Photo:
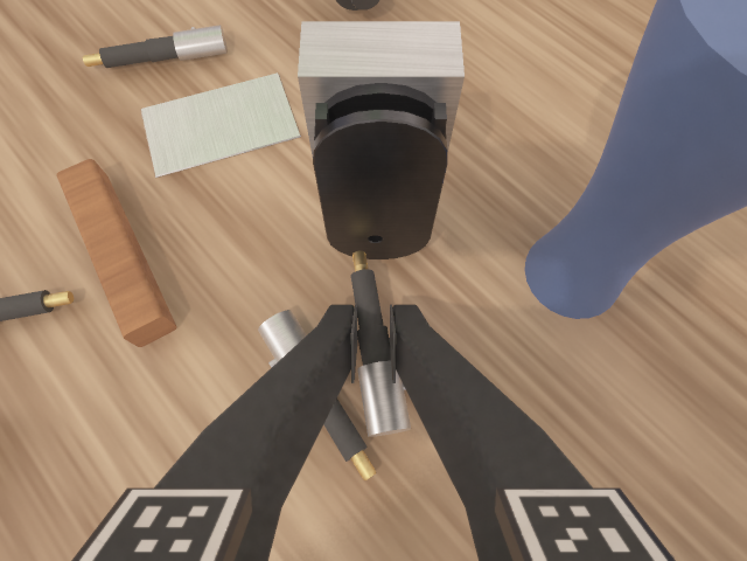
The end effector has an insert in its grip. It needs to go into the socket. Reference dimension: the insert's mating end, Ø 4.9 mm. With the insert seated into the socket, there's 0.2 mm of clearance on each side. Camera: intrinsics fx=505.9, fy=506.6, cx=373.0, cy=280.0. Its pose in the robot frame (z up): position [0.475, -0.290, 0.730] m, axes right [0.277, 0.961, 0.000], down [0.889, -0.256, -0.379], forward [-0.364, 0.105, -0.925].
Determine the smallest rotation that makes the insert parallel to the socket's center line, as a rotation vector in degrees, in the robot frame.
[0, 0, -9]

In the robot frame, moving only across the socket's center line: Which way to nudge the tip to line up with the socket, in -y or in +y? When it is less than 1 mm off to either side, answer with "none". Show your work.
Move right ≈ 5.9 mm, along [0.28, 0.96, -0.01]
Move away from the camera ≈ -4.9 mm, along [0.00, -0.01, -1.00]
y: 5.9 × 0.96 + -4.9 × -0.01 = 5.7 mm
Answer: +y

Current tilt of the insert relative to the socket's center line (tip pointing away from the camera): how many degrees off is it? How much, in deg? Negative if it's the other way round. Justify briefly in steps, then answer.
If it were straight, the insert would be seen about 65° from end-on
It's seen about 64° from end-on
Its back end leans 65 - 64 = 1° toward the camera, so its tip points away from the camera
Answer: +1

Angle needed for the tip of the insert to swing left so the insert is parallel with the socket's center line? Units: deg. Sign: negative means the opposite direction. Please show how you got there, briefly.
Tip at (358, 253)
50 mm back along its center line: (382, 389)
If it were straight, that would be at (357, 391)
The difference has a component of 25.1 px right
At about 3.06 px/mm, that's 25.1 / 3.06 = 8.2 mm
Its back end leans asin(8.2 / 50) = 9° that way, so its tip points left
Answer: -9

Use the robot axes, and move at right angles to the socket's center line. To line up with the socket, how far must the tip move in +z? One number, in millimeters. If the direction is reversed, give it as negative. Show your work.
Move right ≈ 5.9 mm, along [0.28, 0.96, -0.01]
Move away from the camera ≈ -4.9 mm, along [0.00, -0.01, -1.00]
z: 5.9 × -0.01 + -4.9 × -1.0 = 4.8 mm
Answer: +4.8

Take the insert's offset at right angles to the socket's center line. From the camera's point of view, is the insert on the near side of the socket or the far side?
The far side.

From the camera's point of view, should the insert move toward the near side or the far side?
Toward the near side.

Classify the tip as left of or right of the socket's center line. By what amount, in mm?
Left, 5.9 mm

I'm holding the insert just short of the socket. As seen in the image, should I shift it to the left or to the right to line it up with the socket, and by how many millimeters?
To the right, 5.9 mm

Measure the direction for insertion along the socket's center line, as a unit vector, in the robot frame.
[-0.96, 0.28, 0.00]

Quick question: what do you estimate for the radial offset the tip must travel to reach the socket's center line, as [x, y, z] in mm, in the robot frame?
[1.7, 5.7, 4.8]
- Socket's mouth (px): (375, 239)
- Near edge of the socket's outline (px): (375, 235)
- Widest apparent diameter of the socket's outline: 15 px
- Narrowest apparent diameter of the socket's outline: 7 px
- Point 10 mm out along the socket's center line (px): (375, 264)
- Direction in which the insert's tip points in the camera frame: [-0.16, -0.91, 0.38]
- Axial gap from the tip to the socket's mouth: 3.3 mm
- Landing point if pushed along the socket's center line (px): (358, 245)
